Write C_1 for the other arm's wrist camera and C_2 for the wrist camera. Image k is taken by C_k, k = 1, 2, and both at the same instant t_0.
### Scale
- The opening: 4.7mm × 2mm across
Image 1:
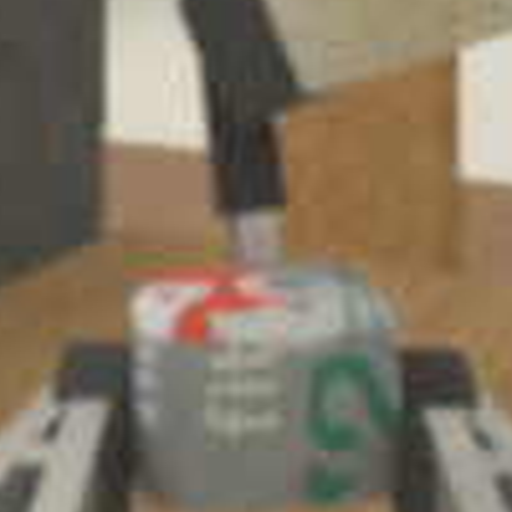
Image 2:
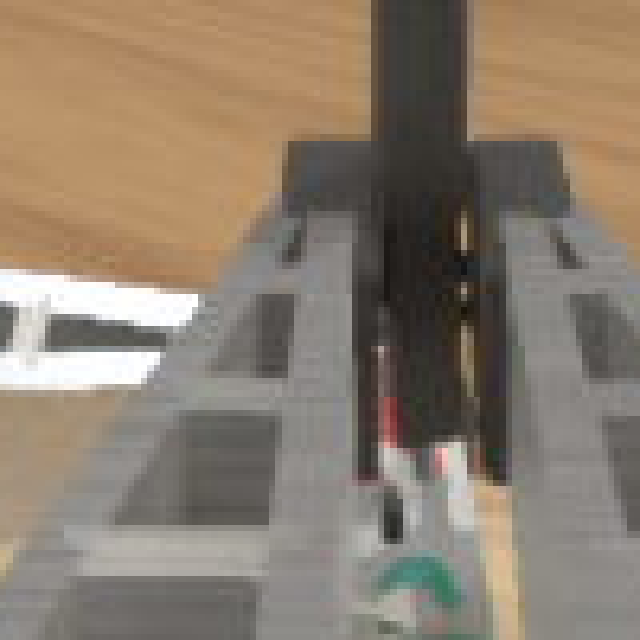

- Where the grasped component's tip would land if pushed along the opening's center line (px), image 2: (422, 463)
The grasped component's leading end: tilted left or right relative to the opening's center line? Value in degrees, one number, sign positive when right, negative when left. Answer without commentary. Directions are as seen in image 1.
7
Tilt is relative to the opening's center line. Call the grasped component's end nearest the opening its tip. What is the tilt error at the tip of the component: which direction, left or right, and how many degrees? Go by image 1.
Right, 7°
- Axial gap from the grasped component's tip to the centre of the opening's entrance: 0.6 mm
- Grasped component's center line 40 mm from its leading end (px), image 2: (419, 21)
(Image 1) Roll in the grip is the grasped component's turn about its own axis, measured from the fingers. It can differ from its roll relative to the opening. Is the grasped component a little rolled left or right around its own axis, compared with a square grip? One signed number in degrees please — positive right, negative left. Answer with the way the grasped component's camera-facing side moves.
8
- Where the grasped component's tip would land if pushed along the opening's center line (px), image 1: (257, 271)
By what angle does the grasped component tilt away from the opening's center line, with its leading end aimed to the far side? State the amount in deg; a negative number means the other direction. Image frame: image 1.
-7
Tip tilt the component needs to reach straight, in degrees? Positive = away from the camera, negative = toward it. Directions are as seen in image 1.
+7°
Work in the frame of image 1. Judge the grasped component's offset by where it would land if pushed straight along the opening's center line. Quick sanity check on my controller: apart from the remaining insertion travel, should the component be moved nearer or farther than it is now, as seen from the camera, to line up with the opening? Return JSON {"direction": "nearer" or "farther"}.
{"direction": "nearer"}
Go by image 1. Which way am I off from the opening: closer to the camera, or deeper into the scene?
Deeper into the scene.
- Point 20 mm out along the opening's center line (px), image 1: (297, 61)
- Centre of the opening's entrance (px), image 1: (300, 277)
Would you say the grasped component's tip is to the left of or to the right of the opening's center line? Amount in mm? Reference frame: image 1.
Left, 4.1 mm
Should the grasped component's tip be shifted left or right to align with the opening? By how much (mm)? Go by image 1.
Right, 4.1 mm
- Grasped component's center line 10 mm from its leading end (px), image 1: (244, 157)
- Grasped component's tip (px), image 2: (421, 458)
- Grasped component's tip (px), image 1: (257, 265)
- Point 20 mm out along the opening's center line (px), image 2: (351, 330)
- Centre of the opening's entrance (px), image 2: (390, 514)
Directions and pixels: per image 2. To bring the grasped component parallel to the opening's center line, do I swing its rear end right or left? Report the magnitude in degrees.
Left, 9°
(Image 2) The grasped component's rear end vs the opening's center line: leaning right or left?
Right
